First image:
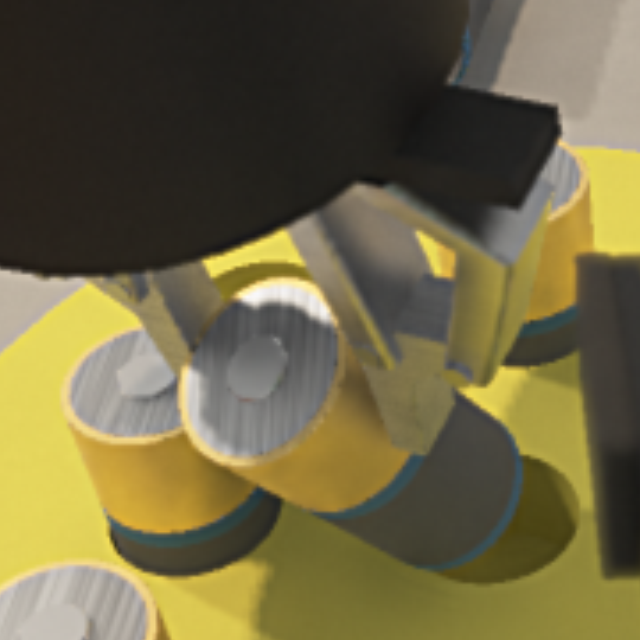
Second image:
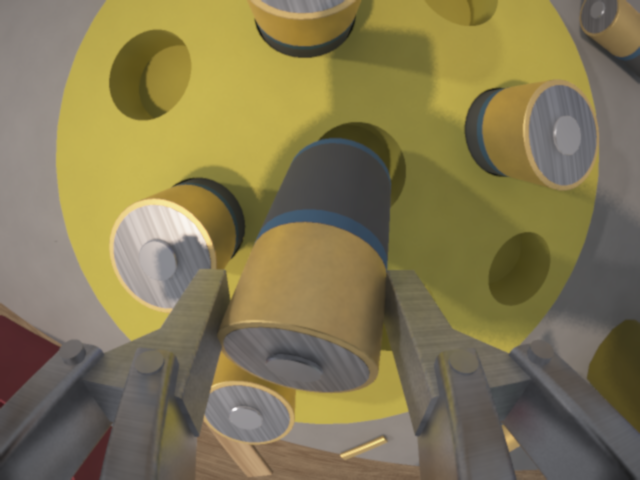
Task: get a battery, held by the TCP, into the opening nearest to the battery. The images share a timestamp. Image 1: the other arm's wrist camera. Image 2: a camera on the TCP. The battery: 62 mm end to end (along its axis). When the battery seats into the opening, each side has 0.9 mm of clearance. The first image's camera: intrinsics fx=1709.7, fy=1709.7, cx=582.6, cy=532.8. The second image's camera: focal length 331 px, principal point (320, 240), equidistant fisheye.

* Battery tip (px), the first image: (447, 488)
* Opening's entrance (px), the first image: (491, 516)
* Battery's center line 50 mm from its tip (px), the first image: (298, 394)
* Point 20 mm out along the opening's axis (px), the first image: (480, 444)
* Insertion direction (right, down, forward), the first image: [0.07, 0.66, 0.75]
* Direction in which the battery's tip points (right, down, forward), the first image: [0.43, 0.29, 0.86]
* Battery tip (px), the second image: (339, 183)
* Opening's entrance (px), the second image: (357, 172)
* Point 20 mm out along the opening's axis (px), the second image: (367, 179)
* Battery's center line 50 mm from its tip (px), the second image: (306, 319)
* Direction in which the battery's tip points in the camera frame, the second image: [0.18, -0.70, 0.69]
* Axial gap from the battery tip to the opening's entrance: 8.3 mm
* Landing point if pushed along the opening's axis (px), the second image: (336, 180)
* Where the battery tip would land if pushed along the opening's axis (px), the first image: (452, 517)
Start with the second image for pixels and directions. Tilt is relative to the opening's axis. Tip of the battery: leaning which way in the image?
Right
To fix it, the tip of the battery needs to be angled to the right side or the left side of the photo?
It needs to be angled to the left side.
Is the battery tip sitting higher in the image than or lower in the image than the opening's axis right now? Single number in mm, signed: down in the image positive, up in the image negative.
2.8
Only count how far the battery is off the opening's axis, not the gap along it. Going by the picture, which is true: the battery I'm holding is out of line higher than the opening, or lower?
lower
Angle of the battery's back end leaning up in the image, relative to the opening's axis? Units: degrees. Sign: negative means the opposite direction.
-28
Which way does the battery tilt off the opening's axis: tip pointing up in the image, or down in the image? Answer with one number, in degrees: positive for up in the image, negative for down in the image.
28
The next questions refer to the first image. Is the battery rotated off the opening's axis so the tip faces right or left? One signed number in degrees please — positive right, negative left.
25
